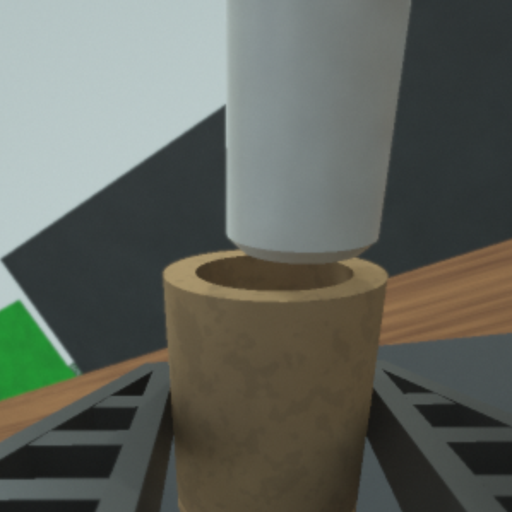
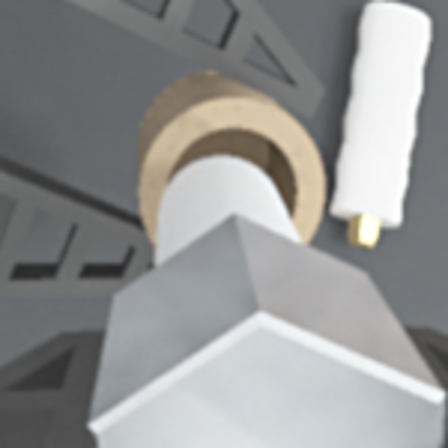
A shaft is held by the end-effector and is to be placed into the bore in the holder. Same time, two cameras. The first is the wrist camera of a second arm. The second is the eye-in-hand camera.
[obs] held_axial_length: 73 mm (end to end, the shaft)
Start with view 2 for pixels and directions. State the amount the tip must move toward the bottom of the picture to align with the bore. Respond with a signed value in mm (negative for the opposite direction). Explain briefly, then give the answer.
Tip at (219, 216), bore at (232, 195)
Gap along the axis ≈ 2.6 mm
Pushed straight in, it lands at (217, 212)
Its miss has a component of 16.1 px toward the bottom of the picture
Scale that way ≈ 7.4 px/mm
Offset = 16.1 / 7.4 = 2.2 mm
Answer: -2.2
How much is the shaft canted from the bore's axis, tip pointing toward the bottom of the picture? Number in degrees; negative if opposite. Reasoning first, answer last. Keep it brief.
Tip at (219, 216)
50 mm back along its center line: (245, 359)
If it were straight, that would be at (273, 369)
The difference has a component of 11.4 px toward the top of the picture
At about 11.11 px/mm, that's 11.4 / 11.11 = 1.0 mm
Its rear end leans asin(1.0 / 50) = 1° that way, so its tip points toward the bottom of the picture
Answer: +1
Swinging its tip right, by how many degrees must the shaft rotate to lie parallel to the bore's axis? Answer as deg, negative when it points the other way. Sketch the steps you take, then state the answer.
Tip at (219, 216)
50 mm back along its center line: (245, 359)
If it were straight, that would be at (273, 369)
The difference has a component of 28.1 px left
At about 12.02 px/mm, that's 28.1 / 12.02 = 2.3 mm
Its rear end leans asin(2.3 / 50) = 3° that way, so its tip points right
Answer: -3
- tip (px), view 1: (300, 247)
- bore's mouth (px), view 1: (273, 270)
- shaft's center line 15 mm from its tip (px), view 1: (311, 87)
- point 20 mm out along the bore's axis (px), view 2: (250, 236)
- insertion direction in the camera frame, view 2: [-0.07, -0.44, 0.89]
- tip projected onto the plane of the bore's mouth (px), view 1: (299, 271)
